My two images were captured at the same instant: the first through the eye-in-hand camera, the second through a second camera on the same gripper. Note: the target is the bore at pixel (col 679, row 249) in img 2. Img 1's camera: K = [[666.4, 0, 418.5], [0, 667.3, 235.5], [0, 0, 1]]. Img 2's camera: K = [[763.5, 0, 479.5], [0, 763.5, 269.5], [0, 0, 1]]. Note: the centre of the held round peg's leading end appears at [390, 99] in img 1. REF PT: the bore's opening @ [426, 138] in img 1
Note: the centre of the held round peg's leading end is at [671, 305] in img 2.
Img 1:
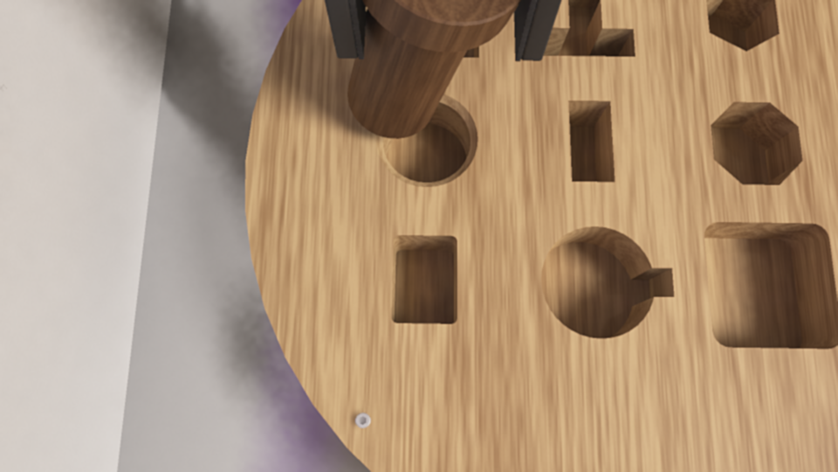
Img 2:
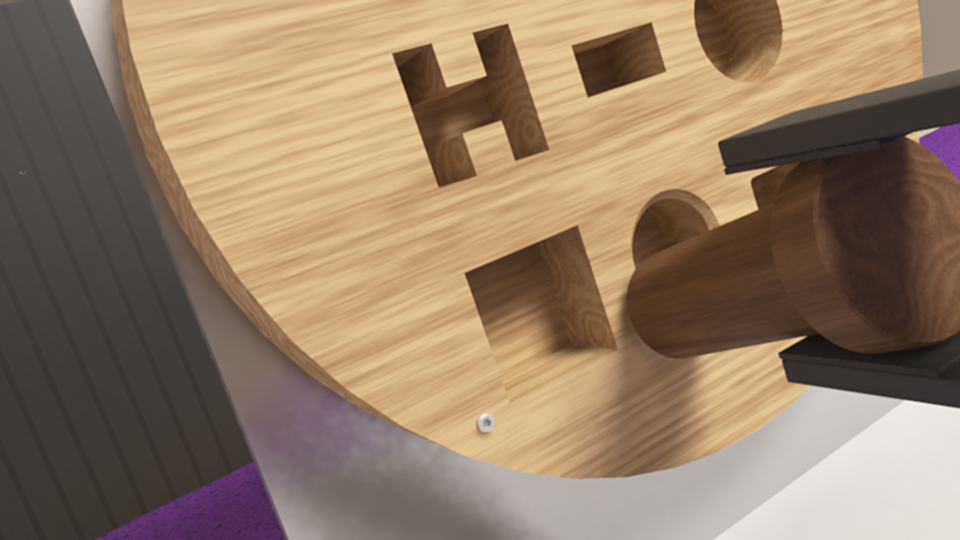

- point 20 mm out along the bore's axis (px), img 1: [427, 109]
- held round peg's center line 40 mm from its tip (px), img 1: [420, 21]
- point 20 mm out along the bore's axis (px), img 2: [740, 244]
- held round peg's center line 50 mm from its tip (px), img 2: [829, 257]
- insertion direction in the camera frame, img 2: [-0.46, 0.03, 0.89]
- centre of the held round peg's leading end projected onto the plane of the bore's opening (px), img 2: [661, 305]
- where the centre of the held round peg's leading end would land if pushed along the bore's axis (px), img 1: [391, 105]

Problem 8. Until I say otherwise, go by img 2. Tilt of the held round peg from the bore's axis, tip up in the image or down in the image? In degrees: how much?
down, 11°

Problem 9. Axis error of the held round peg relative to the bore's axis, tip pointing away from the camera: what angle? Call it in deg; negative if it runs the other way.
7

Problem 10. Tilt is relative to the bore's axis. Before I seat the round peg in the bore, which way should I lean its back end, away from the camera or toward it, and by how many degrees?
Away from the camera, by 7 degrees.

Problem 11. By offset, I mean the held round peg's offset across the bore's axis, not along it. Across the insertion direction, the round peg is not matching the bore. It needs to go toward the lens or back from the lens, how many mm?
Back from the lens, 6.2 mm.

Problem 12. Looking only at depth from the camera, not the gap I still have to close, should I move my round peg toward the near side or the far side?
Toward the far side.

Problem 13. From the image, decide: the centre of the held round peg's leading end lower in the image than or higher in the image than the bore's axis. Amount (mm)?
lower, 13.5 mm

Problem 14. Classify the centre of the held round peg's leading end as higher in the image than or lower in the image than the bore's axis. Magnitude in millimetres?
lower, 13.5 mm
